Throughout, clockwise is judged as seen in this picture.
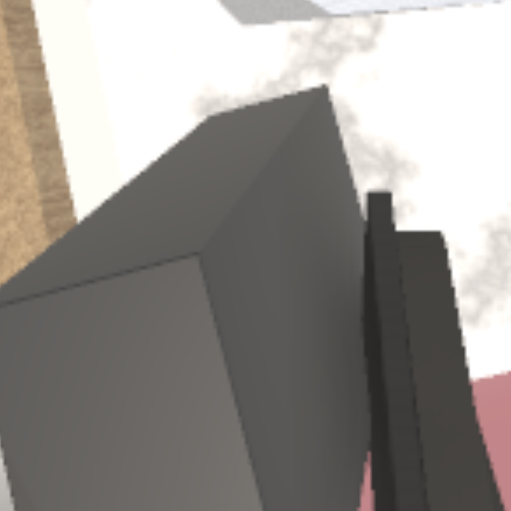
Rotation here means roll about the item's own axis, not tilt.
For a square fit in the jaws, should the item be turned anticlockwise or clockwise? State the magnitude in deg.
clockwise, 16 degrees
